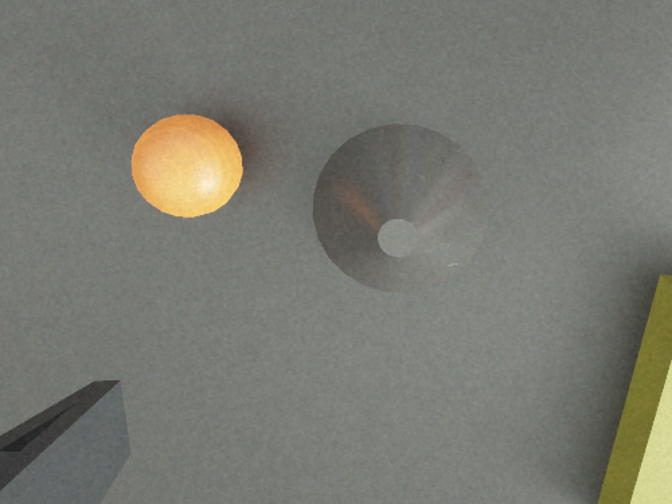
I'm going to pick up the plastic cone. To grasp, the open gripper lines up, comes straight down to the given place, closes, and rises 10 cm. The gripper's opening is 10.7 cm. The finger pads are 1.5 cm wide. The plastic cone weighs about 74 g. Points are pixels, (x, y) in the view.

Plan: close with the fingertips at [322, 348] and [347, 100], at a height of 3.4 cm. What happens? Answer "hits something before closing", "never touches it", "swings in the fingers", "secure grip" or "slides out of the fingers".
never touches it
